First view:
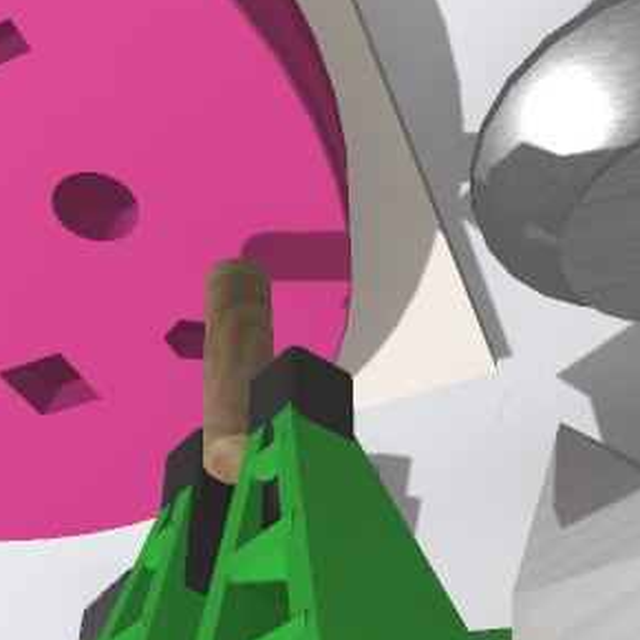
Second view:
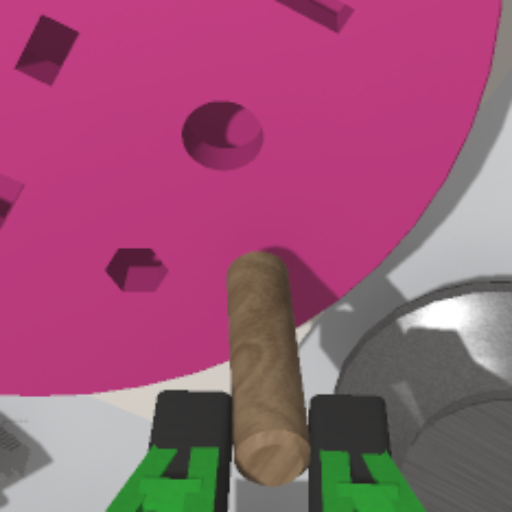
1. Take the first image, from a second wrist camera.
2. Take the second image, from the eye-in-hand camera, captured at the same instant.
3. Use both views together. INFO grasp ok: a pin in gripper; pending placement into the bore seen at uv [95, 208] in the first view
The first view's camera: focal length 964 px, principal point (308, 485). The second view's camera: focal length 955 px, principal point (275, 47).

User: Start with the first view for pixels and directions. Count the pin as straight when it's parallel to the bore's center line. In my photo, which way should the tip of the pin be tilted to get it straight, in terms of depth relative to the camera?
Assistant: Toward the camera
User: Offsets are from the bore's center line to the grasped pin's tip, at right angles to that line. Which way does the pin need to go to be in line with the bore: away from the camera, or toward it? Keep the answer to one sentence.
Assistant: It needs to go toward the camera.
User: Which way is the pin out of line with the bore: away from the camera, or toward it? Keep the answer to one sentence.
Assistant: It is out of line away from the camera.
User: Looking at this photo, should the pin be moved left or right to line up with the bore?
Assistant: It should be moved left.
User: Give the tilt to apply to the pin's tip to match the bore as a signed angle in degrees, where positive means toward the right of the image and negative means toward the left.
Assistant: +2°
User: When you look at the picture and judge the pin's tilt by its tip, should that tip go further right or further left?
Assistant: The tip should go further right.
